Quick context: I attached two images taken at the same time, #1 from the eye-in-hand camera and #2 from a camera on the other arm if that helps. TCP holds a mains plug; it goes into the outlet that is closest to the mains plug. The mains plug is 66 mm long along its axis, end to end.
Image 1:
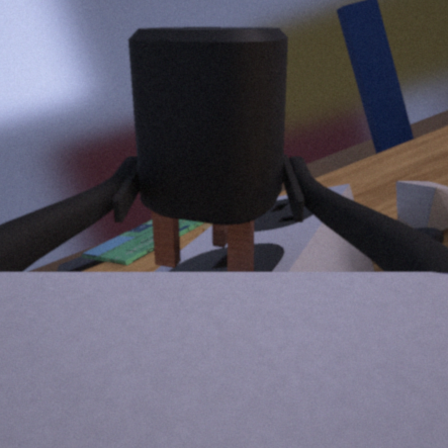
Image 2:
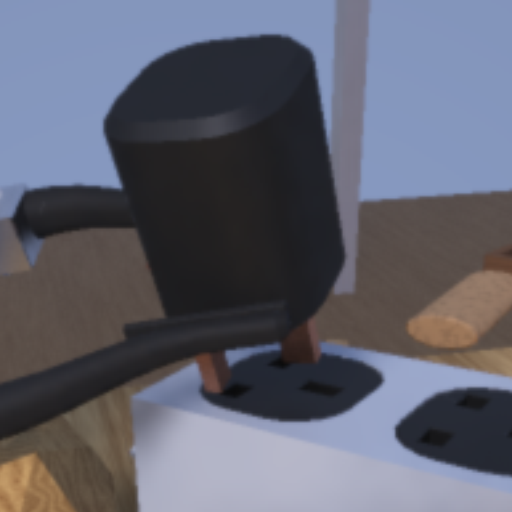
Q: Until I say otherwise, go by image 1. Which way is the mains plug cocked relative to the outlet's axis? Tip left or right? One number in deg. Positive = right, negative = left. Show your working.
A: Tip at (214, 253)
50 mm back along its center line: (212, 88)
If it were straight, that would be at (161, 95)
The difference has a component of 47.3 px right
At about 3.59 px/mm, that's 47.3 / 3.59 = 13.2 mm
Its tail end leans asin(13.2 / 50) = 15° that way, so its tip points left
Answer: -15
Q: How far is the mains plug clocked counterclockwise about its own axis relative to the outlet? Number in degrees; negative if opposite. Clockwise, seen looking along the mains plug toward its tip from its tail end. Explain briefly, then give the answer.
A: Across its tip, its midline runs from (172, 246) to (259, 260)
Matched to the outlet, that would run from (175, 243) to (257, 264)
So it's rolled about 9° counterclockwise
Answer: +9
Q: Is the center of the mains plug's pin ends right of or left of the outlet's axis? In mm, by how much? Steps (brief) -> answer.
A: Tip at (214, 253), outlet at (214, 271)
Gap along the axis ≈ 7.3 mm
Pushed straight in, it lands at (222, 275)
Its miss has a component of 6.0 px right
Scale that way ≈ 3.23 px/mm
Offset = 6.0 / 3.23 = 1.9 mm
Answer: right, 1.9 mm
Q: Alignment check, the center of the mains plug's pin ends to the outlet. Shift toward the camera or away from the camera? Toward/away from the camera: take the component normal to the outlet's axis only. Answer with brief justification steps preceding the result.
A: Image 1: tip at (214, 253), outlet at (214, 271)
Image 2: tip at (273, 357), outlet at (292, 382)
Let g be the gap along the axis, d the offset away from image 1's camera, and s the offset to the right in image 1
s ≈ 1.8 mm
In image 1 it looks 5.1 mm out along the axis: 0.94 g + 0.35 d = 5.1
In image 2 it looks -4.8 mm across the axis (right is positive): 0.99 d + 0.13 s = -4.8
Solving: g = 7.3 mm, d = -5.1 mm
Answer: away
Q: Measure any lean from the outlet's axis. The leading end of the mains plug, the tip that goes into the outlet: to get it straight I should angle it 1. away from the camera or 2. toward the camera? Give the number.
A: 2
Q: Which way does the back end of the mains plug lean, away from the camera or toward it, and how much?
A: Toward the camera, 14 degrees.
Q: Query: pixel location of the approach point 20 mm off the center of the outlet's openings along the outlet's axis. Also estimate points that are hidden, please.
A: (194, 213)
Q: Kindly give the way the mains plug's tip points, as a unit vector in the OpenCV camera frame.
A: [0.00, 0.95, 0.31]
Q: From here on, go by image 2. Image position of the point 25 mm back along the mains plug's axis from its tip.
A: (250, 265)
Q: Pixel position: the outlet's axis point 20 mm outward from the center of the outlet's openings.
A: (294, 300)
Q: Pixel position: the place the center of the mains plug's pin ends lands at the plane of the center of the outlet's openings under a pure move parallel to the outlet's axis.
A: (272, 386)
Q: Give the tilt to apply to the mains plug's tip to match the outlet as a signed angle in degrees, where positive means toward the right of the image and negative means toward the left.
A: -11°
